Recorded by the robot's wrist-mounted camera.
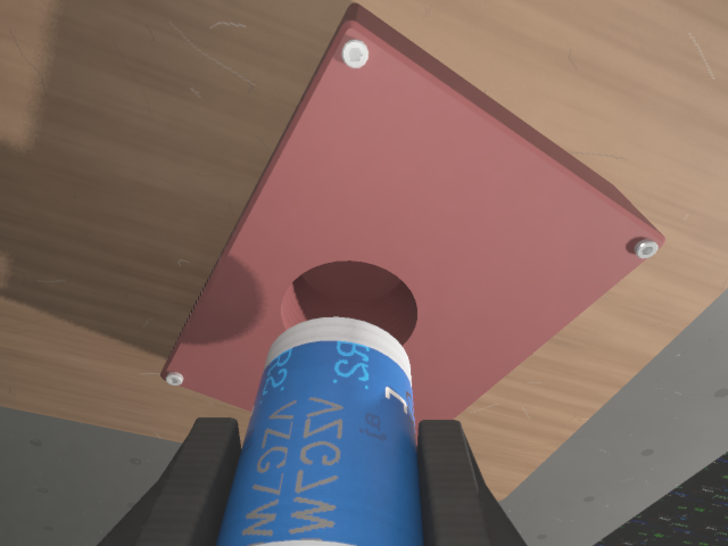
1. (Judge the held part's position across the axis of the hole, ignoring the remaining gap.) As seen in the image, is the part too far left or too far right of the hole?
Too far left
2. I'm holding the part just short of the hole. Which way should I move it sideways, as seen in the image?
Right.
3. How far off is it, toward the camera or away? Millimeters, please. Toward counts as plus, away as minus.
-1.1 mm
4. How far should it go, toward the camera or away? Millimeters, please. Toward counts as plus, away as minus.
+1.1 mm
